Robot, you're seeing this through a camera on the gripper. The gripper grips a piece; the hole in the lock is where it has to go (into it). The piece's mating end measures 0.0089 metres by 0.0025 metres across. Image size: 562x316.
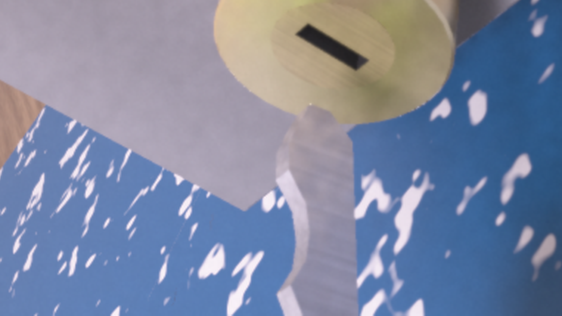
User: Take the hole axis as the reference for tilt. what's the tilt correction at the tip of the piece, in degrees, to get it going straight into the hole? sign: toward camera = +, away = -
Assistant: -5°
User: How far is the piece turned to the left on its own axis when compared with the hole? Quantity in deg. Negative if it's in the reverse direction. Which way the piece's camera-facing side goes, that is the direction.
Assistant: 0
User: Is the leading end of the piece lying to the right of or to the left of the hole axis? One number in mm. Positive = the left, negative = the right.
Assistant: 0.8
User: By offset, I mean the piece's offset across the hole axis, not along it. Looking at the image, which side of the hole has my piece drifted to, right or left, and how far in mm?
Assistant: Left, 0.8 mm
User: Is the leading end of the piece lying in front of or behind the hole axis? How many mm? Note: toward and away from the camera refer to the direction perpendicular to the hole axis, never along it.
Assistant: behind, 1.6 mm
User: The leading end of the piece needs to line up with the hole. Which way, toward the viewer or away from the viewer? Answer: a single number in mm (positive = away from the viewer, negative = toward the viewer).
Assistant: -1.6
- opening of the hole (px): x=332, y=47
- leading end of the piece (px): x=313, y=112
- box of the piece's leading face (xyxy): [298, 103, 329, 121]
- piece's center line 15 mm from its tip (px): x=315, y=230
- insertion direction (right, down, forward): [0.15, -0.66, 0.74]
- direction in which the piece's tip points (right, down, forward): [-0.01, -0.74, 0.67]
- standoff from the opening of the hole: 9.0 mm
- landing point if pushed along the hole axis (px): x=324, y=54
